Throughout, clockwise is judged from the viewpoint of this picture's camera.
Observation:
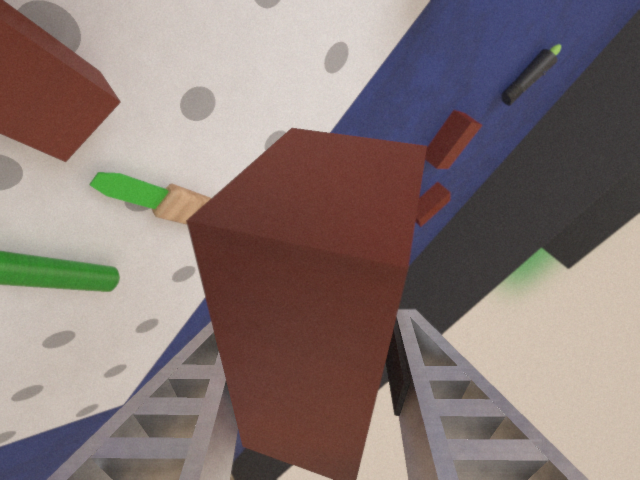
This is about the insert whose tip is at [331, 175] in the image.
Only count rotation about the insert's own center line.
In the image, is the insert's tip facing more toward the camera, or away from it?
toward

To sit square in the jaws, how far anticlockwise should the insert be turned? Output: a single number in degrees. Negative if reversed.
17
